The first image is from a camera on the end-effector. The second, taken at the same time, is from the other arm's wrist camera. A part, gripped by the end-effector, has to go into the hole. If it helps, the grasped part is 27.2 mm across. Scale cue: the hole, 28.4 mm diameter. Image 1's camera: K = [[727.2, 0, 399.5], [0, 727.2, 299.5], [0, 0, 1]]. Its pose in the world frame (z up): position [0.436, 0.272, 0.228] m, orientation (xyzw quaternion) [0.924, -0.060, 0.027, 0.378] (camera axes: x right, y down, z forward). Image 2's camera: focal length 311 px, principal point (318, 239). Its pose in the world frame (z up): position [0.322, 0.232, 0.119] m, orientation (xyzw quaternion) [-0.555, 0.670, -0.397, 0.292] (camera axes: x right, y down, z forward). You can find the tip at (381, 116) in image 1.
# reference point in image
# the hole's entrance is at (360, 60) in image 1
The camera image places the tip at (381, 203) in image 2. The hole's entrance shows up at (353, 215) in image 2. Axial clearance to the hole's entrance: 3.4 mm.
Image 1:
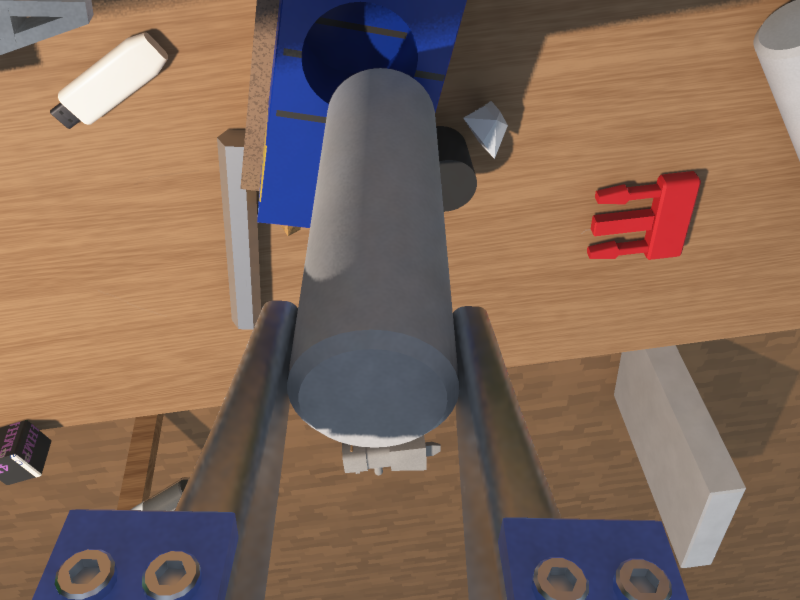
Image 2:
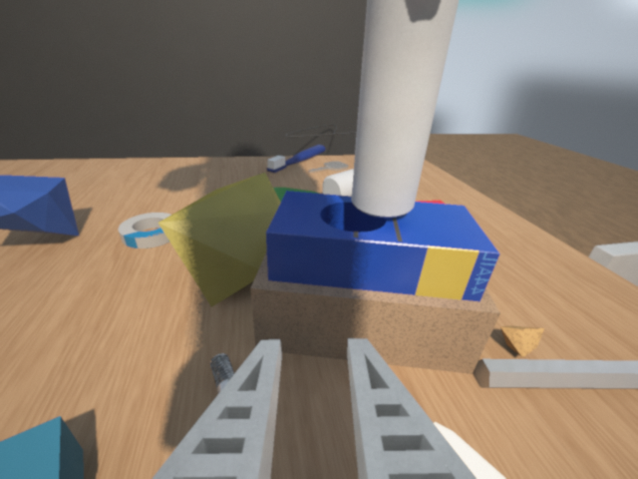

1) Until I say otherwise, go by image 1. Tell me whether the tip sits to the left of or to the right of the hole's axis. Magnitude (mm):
Right, 3.4 mm

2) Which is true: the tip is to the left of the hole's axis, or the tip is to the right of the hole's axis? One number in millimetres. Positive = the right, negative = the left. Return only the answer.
+3.4

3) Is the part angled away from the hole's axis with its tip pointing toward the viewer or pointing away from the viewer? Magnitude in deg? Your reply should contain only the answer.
Away, 3 degrees

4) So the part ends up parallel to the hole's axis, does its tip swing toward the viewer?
Yes

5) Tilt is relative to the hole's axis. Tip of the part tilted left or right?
Right

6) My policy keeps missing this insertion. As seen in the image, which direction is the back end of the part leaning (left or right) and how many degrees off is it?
Left, 5 degrees

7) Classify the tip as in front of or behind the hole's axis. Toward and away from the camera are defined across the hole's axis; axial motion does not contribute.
Behind

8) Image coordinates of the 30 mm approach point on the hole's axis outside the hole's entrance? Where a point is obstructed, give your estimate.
(367, 124)

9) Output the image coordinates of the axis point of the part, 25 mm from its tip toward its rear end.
(379, 167)

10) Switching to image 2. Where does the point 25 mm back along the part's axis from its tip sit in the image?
(389, 148)

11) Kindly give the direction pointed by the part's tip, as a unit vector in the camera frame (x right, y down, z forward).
[-0.01, 0.81, 0.59]

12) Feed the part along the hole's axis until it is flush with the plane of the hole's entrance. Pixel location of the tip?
(380, 210)

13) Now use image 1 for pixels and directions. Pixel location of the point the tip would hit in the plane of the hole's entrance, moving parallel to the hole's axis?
(380, 109)
